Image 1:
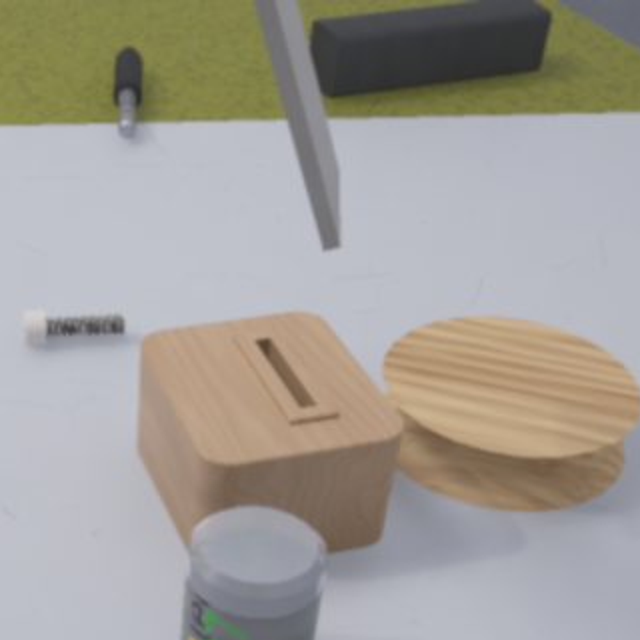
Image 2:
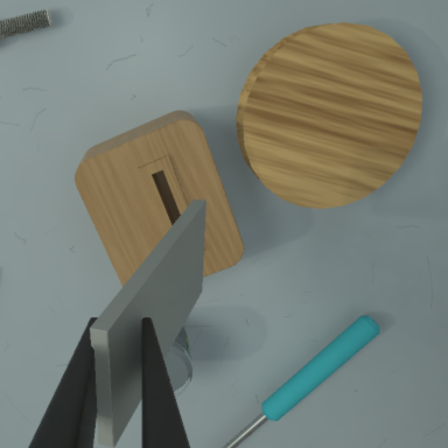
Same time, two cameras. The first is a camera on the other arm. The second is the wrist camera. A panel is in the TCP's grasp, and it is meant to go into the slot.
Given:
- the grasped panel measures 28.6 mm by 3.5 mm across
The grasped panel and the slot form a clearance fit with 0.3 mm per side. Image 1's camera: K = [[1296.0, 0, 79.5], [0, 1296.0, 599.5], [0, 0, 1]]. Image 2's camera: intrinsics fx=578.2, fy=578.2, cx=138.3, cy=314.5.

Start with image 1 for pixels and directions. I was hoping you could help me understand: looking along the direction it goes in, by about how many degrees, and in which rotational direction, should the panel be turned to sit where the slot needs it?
23° counterclockwise
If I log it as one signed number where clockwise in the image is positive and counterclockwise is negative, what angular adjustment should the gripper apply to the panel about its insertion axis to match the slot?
-23°
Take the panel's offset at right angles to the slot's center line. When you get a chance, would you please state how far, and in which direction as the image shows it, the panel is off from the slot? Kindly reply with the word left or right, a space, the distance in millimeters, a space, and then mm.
right 5 mm
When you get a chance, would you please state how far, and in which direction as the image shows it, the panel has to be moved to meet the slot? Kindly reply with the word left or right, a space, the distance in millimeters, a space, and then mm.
left 5 mm
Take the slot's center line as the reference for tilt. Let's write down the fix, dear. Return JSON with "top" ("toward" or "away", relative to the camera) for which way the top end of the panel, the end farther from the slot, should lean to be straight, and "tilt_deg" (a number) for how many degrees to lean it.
{"top": "away", "tilt_deg": 8}
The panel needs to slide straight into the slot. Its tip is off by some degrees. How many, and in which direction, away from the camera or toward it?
8 degrees, away from the camera.
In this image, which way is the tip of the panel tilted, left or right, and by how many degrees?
Right, 20 degrees
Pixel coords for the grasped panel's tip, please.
[331, 210]
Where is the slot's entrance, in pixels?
[284, 371]
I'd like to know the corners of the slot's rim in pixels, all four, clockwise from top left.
[253, 340], [270, 337], [318, 405], [300, 408]
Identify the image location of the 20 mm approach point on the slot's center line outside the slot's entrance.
[294, 292]
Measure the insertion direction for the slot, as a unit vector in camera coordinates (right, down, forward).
[0.00, 0.74, 0.68]
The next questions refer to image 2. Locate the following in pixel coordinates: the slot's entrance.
[172, 211]
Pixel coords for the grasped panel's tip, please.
[198, 246]
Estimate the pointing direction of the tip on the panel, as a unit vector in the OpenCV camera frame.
[0.35, -0.50, 0.79]
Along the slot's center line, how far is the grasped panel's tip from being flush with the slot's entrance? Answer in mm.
39 mm
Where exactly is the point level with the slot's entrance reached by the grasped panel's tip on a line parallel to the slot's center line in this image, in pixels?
[188, 211]
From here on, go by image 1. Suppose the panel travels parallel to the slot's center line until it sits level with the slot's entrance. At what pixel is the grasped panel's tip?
[309, 373]
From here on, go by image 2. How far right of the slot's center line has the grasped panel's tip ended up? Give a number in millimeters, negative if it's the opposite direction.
+5
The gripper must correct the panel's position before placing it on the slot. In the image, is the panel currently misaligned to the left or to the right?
To the right
